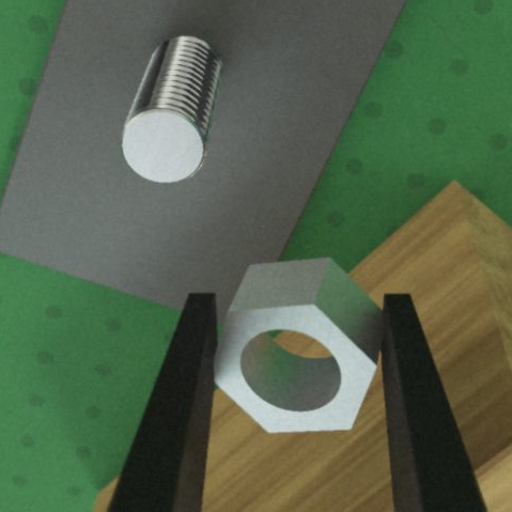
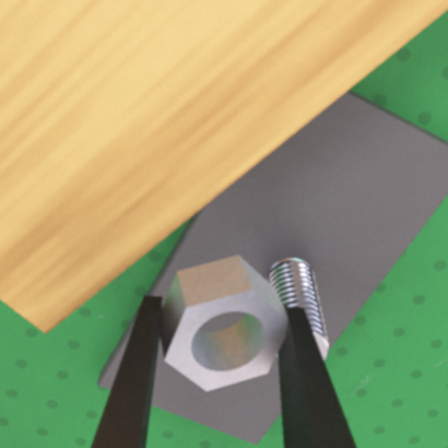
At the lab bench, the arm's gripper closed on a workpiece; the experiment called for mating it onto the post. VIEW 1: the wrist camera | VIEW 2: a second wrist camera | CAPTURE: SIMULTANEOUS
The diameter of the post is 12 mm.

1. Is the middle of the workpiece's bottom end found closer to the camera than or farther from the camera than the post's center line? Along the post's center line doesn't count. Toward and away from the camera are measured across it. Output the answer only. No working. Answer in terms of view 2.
Closer
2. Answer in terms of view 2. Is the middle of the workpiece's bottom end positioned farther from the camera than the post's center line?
No
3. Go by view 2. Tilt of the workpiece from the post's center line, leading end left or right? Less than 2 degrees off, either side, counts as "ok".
Left
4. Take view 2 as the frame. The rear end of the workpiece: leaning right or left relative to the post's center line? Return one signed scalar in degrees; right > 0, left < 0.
12
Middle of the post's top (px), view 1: (162, 147)
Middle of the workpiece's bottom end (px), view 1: (307, 319)
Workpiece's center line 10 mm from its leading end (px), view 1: (290, 370)
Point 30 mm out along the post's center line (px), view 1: (121, 282)
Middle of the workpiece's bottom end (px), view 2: (216, 303)
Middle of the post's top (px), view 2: (301, 352)
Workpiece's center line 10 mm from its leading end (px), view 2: (228, 341)
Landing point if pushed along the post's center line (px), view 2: (217, 267)
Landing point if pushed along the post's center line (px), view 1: (307, 268)
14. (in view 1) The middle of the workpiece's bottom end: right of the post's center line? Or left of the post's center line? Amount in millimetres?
22 mm right
